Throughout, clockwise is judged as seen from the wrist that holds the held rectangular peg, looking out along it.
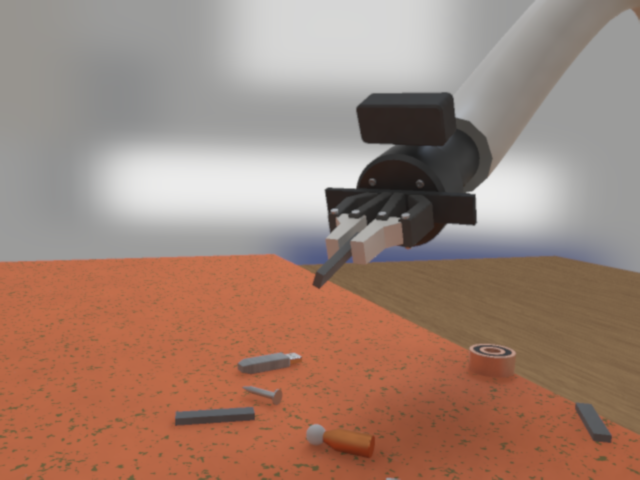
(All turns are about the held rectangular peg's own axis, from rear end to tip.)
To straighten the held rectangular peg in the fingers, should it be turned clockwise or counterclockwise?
clockwise

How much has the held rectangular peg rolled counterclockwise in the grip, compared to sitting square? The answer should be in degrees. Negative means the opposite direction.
26
